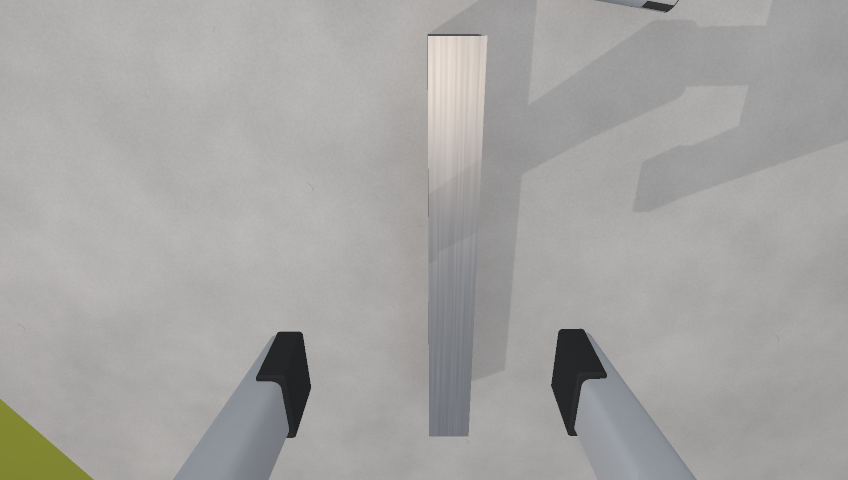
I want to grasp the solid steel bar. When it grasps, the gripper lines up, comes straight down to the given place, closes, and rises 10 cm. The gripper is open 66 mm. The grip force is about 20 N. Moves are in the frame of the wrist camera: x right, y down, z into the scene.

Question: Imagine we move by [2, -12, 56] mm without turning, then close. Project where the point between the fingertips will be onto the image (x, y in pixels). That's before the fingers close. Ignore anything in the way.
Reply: [434, 290]

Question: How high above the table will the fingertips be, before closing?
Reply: 15 mm

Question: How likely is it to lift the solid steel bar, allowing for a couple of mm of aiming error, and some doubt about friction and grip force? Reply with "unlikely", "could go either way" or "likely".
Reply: likely
